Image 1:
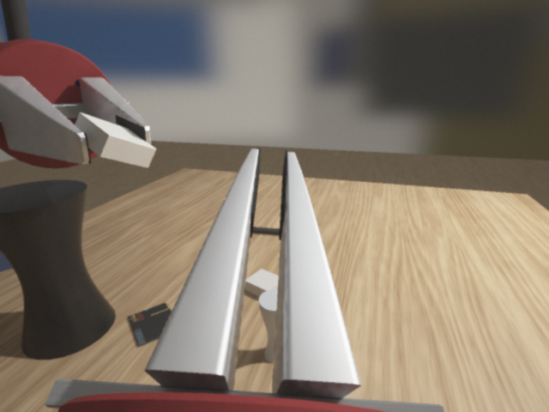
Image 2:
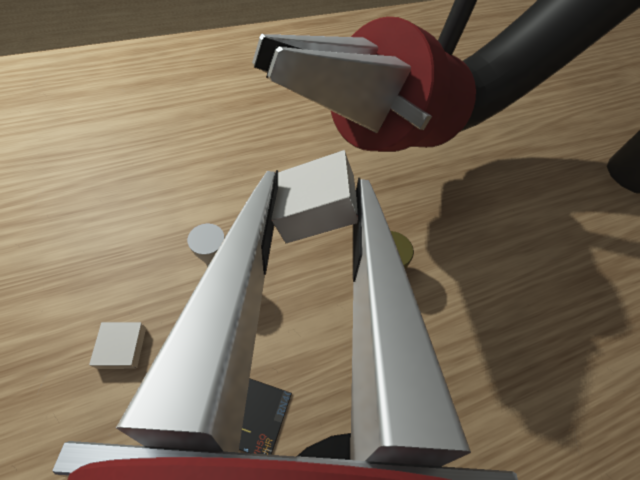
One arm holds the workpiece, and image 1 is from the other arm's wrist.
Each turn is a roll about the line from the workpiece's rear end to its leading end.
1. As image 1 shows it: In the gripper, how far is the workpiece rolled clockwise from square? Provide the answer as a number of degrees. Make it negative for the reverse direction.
25
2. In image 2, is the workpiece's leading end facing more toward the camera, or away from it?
Away
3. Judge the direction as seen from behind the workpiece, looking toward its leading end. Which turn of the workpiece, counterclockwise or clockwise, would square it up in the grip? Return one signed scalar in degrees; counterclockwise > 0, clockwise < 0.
-25
